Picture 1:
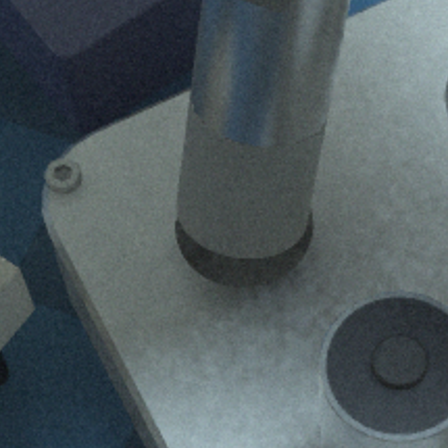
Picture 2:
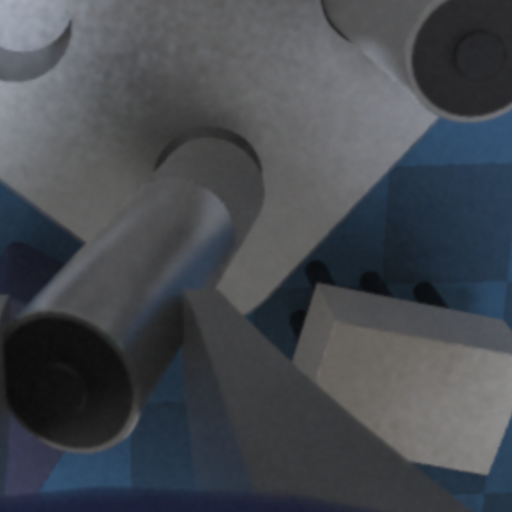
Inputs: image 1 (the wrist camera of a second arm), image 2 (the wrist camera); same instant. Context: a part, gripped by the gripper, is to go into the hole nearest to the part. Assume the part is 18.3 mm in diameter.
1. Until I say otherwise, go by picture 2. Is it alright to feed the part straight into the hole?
No. Tilt the part's tail end 21° to the right and 8° further from the camera, pivoting on its leading end. Then push it straight in.
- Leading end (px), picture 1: [241, 213]
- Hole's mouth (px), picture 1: [244, 224]
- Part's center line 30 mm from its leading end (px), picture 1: [268, 45]
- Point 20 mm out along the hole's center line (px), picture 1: [236, 158]
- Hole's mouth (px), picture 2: [207, 178]
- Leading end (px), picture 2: [212, 187]
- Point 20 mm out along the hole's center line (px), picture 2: [223, 225]
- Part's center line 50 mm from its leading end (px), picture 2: [110, 322]
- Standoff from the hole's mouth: 0.0042 m
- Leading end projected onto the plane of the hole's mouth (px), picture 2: [209, 178]
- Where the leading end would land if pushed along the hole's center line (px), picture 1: [243, 226]
